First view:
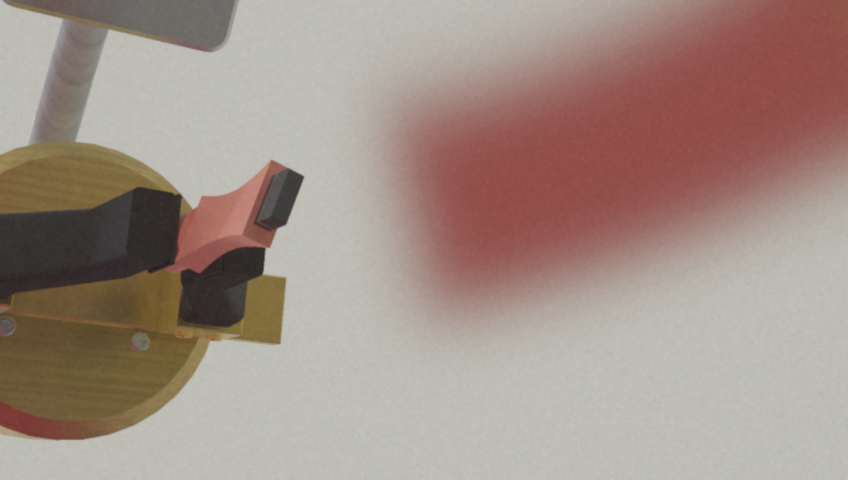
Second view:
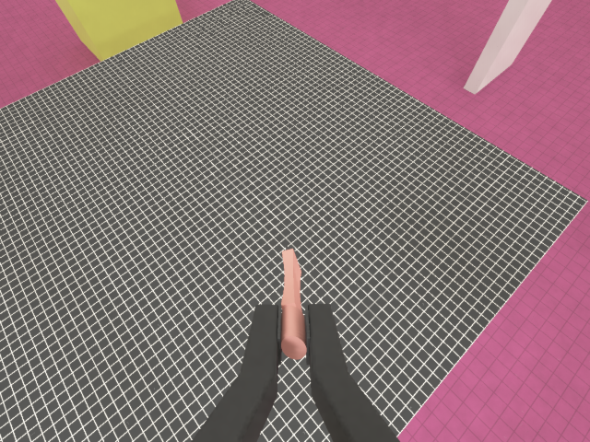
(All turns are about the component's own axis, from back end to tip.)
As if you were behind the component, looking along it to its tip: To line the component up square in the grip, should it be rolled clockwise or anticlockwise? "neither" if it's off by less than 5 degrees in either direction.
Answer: clockwise
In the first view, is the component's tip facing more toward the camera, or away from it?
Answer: toward
